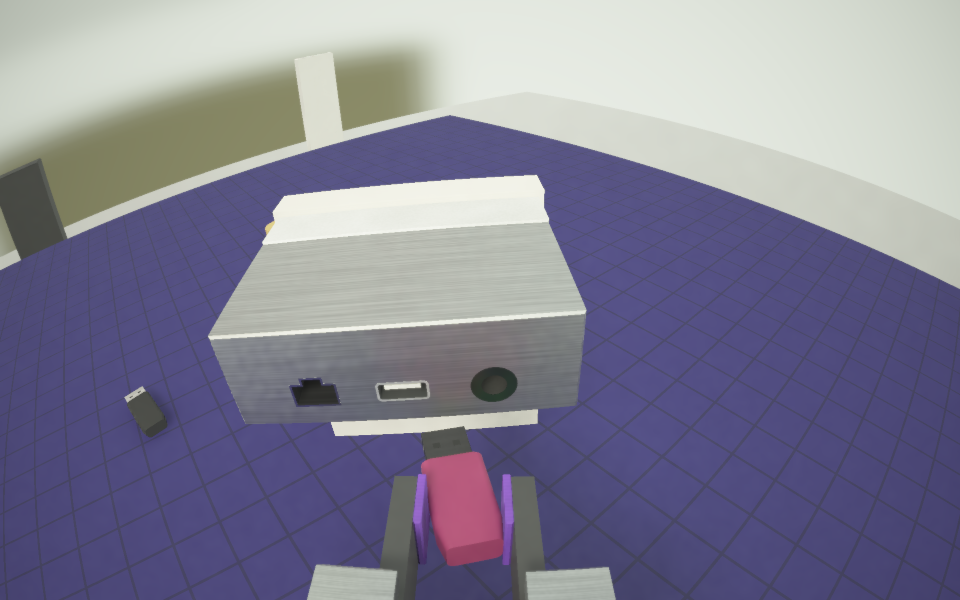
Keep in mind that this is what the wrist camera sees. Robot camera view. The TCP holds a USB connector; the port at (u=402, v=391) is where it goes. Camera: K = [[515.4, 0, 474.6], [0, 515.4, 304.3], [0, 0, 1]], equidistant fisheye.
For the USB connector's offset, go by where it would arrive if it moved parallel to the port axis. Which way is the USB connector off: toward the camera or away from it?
Away from the camera, 12 mm.
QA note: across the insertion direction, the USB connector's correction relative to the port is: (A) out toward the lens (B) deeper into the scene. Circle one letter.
A
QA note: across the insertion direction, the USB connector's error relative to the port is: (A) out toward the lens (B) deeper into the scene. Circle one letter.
B
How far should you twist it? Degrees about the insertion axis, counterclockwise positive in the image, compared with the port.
+2.9
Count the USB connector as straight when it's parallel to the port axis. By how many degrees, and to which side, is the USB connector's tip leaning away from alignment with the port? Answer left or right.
9.9 degrees, left
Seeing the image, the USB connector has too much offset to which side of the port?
The right
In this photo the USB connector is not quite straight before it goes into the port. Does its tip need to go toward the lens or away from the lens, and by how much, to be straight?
Toward the lens, 1.8°
